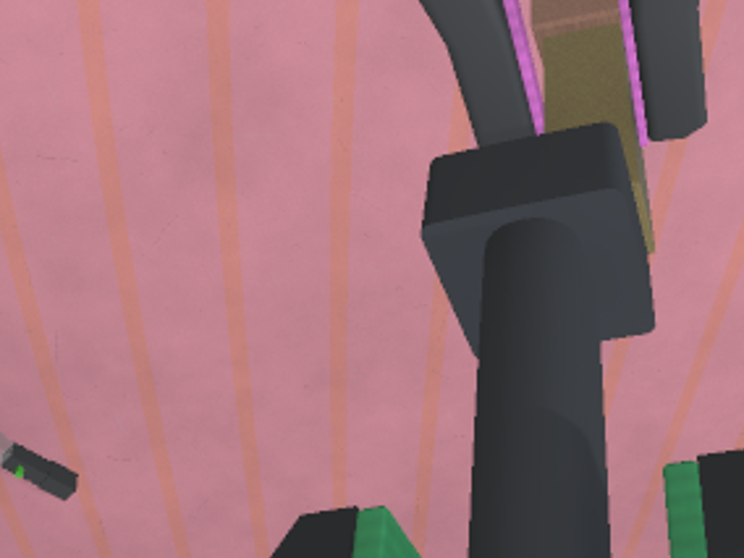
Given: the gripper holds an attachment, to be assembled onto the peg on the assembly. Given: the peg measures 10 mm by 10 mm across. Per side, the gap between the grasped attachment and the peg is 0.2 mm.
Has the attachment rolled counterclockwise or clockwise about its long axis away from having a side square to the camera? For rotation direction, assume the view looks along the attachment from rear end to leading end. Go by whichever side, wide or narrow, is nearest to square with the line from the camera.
counterclockwise

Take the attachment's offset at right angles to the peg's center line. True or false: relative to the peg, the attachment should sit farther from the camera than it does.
True

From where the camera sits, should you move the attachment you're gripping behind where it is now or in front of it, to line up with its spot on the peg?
Behind

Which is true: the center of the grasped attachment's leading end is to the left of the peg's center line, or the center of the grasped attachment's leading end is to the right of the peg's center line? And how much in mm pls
5.7 mm left

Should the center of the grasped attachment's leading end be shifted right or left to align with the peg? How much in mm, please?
5.7 mm right

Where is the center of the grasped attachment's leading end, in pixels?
x=543, y=209

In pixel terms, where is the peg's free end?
x=601, y=232

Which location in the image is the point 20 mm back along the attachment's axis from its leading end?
x=543, y=363

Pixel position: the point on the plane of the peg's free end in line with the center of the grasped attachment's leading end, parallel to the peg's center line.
x=543, y=174

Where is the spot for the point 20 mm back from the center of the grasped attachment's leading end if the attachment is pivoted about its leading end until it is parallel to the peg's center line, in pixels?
x=543, y=363

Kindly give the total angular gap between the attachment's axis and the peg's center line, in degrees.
0
